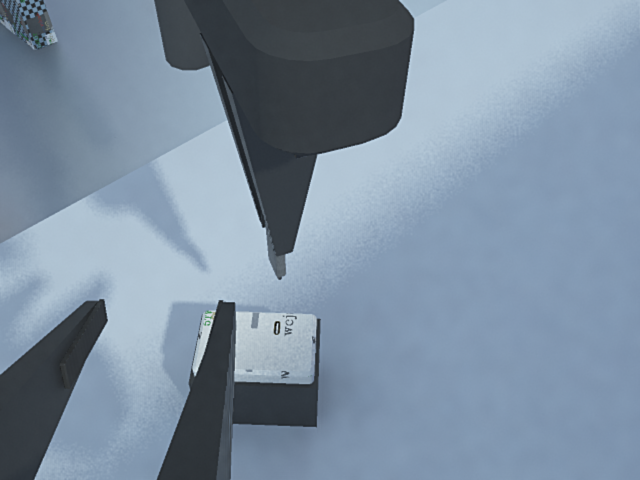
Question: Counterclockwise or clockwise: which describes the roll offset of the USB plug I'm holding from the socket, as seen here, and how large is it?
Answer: Counterclockwise, 23.9°.
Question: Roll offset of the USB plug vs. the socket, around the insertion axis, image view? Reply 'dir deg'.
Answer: ccw 23.9
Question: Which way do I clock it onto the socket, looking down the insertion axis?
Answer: Clockwise
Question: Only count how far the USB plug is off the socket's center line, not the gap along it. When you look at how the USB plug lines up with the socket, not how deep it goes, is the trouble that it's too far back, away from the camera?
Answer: Yes
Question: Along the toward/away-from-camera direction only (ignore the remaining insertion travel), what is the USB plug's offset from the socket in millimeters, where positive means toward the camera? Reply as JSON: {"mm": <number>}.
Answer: {"mm": -7.8}
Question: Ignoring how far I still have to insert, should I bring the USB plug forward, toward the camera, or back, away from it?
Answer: I should bring it forward.
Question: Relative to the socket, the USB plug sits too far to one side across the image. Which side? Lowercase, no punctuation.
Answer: right
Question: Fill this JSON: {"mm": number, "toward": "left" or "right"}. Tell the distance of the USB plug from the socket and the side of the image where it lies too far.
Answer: {"mm": 2.2, "toward": "right"}
